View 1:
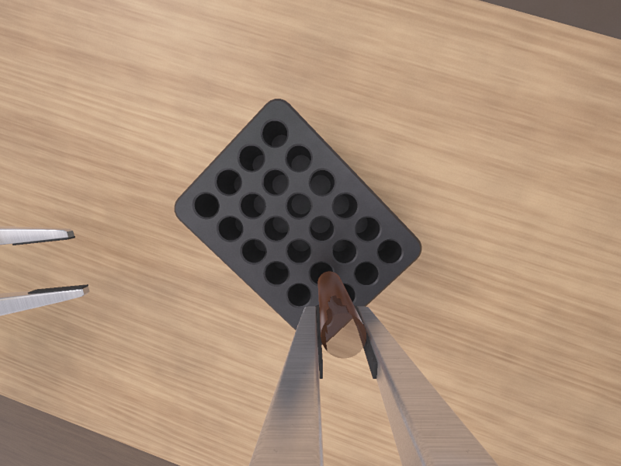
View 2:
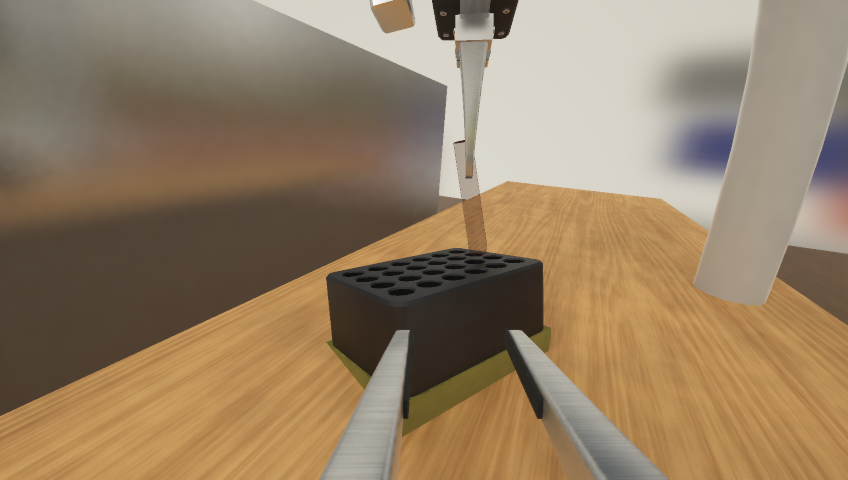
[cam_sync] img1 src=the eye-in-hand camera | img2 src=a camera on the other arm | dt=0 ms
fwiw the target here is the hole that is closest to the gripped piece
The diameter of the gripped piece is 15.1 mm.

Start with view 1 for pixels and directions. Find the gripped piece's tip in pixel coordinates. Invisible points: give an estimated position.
[329, 281]
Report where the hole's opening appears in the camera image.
[321, 274]
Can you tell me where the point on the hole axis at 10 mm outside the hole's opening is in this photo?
[322, 278]
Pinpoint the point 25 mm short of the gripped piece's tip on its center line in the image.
[331, 289]
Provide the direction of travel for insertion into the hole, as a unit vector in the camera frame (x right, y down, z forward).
[0.01, -0.13, 0.99]
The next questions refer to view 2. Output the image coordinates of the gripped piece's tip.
[479, 256]
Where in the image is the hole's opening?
[474, 261]
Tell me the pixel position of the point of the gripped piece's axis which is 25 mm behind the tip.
[474, 226]
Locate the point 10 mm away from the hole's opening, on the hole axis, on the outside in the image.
[474, 249]
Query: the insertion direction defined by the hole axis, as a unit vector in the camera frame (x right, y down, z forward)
[0.05, 0.99, 0.15]
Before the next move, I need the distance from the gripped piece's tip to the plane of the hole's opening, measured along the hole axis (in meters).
0.0034
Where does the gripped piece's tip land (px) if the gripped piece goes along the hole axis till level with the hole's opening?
[479, 260]
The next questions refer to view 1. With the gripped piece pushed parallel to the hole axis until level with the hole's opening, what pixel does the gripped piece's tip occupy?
[328, 279]
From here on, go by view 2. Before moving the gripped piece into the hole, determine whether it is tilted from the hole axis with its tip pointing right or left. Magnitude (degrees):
6.2 deg right
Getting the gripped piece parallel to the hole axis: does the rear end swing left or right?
right
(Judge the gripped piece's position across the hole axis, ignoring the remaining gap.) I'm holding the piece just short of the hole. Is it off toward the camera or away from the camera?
It's off away from the camera.
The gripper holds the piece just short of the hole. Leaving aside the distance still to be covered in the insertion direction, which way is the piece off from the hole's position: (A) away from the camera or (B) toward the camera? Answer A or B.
A
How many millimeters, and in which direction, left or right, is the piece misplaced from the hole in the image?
3.6 mm, right
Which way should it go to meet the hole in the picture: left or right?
Left
